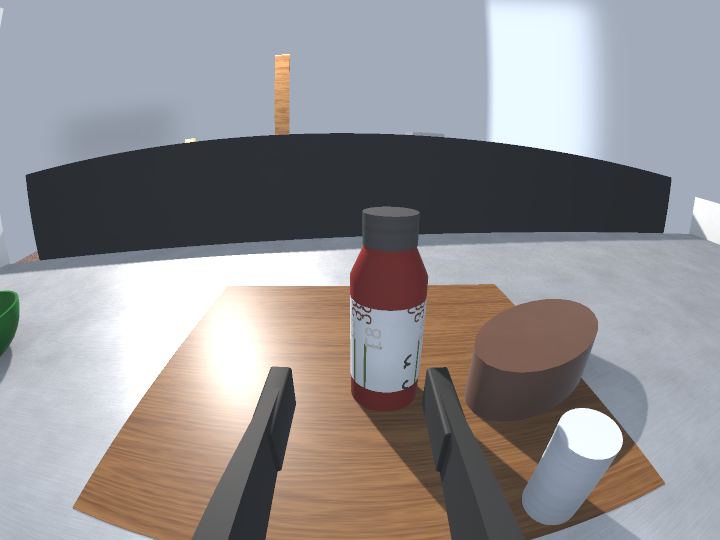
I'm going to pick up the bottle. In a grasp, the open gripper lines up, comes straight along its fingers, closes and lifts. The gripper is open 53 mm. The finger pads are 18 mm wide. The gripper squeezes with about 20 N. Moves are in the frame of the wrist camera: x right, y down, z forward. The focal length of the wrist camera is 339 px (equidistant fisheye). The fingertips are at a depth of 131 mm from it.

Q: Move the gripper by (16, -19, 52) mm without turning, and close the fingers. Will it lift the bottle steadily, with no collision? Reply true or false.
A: true

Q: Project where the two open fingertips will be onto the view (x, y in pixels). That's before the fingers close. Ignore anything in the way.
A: (339, 322) and (435, 322)

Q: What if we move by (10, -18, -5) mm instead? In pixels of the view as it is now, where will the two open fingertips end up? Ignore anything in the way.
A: (316, 348) and (453, 347)

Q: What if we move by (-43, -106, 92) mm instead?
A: (258, 185) and (334, 183)
